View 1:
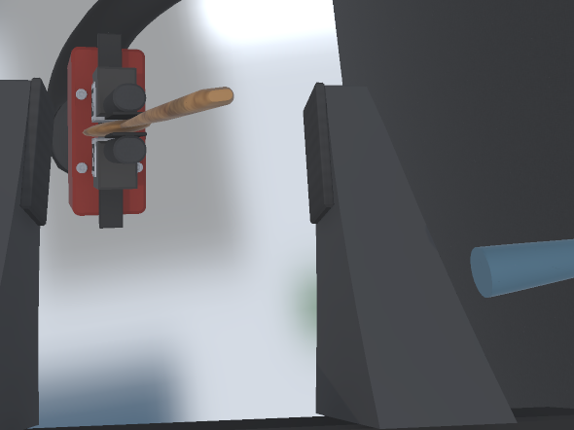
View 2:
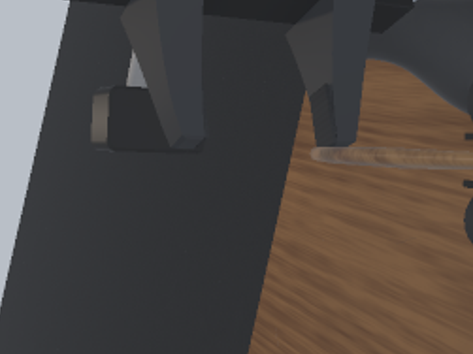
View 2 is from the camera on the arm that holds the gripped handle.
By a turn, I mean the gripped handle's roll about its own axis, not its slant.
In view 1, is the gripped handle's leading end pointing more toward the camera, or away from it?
toward
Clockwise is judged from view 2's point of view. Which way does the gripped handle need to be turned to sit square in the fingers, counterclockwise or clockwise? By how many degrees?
8 degrees counterclockwise
